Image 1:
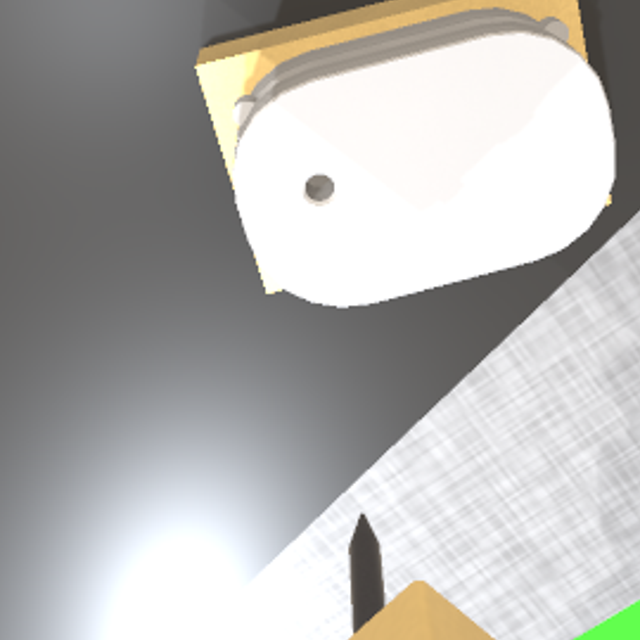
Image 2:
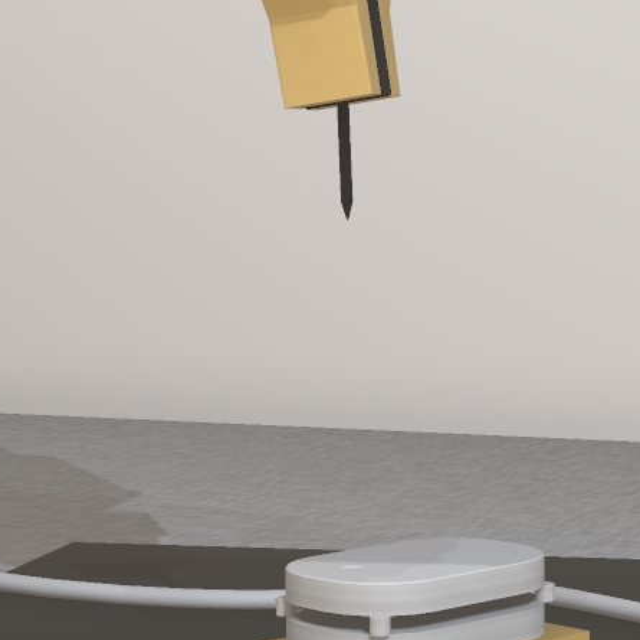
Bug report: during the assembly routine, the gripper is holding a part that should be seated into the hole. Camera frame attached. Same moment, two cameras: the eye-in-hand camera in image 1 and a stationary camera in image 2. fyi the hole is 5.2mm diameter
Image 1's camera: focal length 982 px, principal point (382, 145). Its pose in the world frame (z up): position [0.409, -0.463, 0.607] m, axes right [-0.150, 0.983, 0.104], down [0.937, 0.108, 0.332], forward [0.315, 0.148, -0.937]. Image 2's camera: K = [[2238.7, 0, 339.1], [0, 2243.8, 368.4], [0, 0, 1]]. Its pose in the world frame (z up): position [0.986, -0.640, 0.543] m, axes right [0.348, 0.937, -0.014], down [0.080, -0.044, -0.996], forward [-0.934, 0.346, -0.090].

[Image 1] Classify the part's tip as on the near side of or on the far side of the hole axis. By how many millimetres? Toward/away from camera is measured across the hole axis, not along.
0.6 mm to the near side
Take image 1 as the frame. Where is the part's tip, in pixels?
(362, 514)
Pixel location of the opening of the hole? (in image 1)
(320, 189)
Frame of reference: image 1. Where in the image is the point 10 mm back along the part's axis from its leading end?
(367, 594)
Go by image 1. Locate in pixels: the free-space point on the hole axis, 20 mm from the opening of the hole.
(325, 235)
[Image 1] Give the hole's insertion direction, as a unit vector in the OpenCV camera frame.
[-0.10, -0.33, 0.94]
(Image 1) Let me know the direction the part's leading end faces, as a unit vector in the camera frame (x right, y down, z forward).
[-0.07, -0.34, 0.94]
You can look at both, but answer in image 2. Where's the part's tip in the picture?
(347, 219)
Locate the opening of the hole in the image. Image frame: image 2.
(352, 567)
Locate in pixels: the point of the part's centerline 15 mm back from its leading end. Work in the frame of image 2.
(345, 158)
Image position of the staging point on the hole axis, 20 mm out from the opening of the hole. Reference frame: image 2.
(351, 487)
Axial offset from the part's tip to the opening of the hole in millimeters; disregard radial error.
85.7 mm
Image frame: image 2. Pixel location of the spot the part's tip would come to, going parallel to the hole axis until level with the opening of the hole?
(352, 567)
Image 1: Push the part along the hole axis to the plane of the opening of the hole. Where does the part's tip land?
(321, 186)
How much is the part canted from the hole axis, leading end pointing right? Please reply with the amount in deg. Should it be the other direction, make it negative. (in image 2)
2
